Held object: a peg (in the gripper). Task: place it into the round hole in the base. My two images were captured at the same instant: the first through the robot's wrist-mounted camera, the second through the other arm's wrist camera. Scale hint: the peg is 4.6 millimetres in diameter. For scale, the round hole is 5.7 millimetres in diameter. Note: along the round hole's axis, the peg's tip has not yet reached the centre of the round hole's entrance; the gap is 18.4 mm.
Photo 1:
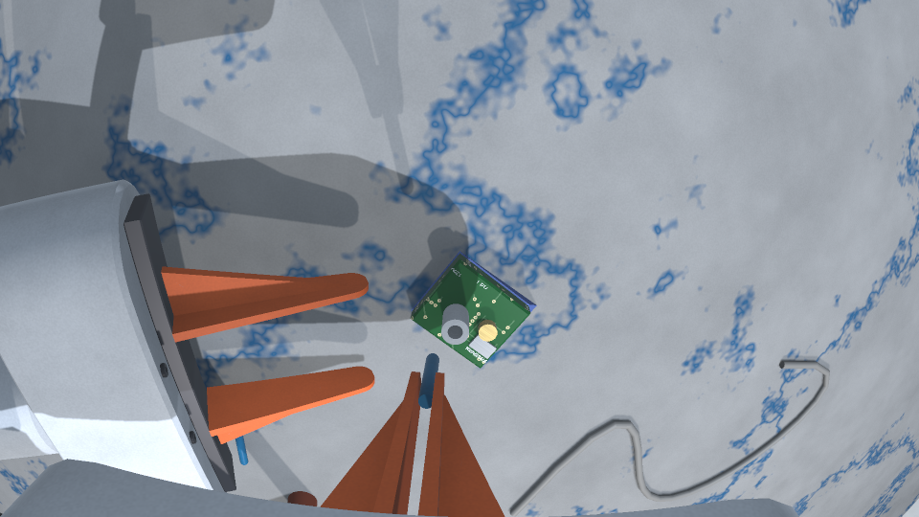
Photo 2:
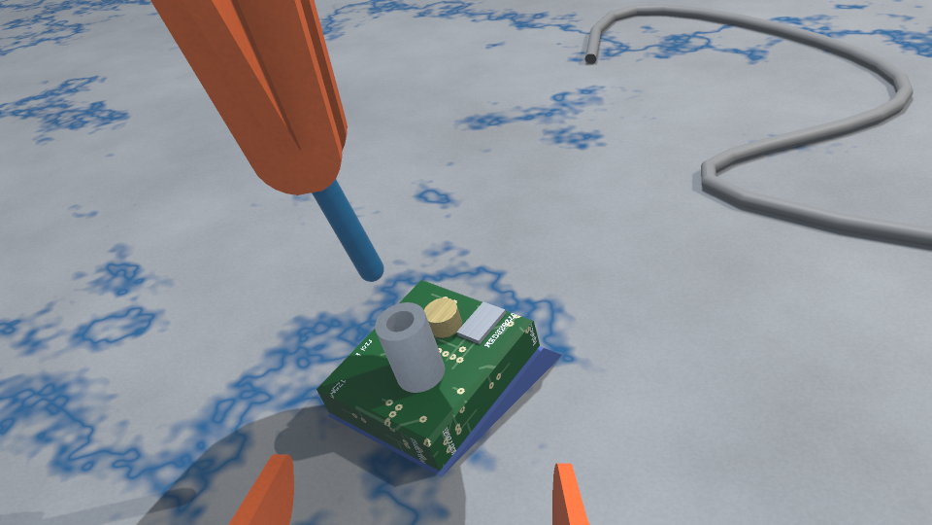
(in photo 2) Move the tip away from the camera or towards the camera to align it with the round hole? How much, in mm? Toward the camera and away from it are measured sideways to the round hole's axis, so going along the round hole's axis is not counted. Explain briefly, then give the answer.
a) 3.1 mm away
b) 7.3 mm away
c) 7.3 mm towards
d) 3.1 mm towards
Photo 2: tip at (376,277), round hole at (400,321)
Photo 1: tip at (433,357), round hole at (455,332)
Let g be the gap along the axis, d the offset away from photo 2's camera, and s the offset to the right in photo 2
s ≈ -1.1 mm
In photo 2 it looks 8.7 mm out along the axis: 0.74 g + 0.67 d = 8.7
In photo 1 it looks -7.2 mm across the axis (right is positive): 0.94 d + 0.34 s = -7.2
Solving: g = 18.3 mm, d = -7.3 mm
Answer: b
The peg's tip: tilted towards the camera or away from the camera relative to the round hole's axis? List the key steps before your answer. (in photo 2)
If it were straight, the peg would be seen about 51° from end-on
It's seen about 53° from end-on
Its tail end leans 53 - 51 = 2° away from the camera, so its tip points towards the camera
Answer: towards
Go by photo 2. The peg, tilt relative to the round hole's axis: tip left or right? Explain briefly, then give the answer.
Tip at (376,277)
10 mm back along its center line: (352,236)
If it were straight, that would be at (358,235)
The difference has a component of 6.2 px left
At about 5.91 px/mm, that's 6.2 / 5.91 = 1.0 mm
Its tail end leans asin(1.0 / 10) = 6° that way, so its tip points right
Answer: right
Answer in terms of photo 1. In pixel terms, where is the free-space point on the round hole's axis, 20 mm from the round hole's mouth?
(454,356)
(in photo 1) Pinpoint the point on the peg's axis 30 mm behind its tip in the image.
(427,395)
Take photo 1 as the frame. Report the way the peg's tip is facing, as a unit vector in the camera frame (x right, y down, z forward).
[0.02, -0.17, 0.98]
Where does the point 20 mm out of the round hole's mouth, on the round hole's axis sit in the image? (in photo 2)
(370,246)
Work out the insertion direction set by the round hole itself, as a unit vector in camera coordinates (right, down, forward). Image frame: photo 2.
[0.23, 0.73, 0.64]
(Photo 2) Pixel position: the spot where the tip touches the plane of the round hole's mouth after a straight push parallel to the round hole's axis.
(404,347)
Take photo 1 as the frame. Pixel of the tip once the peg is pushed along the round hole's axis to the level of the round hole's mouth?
(435,334)
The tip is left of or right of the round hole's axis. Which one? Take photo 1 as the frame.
left
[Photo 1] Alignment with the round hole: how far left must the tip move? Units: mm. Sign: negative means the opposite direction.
-7.2
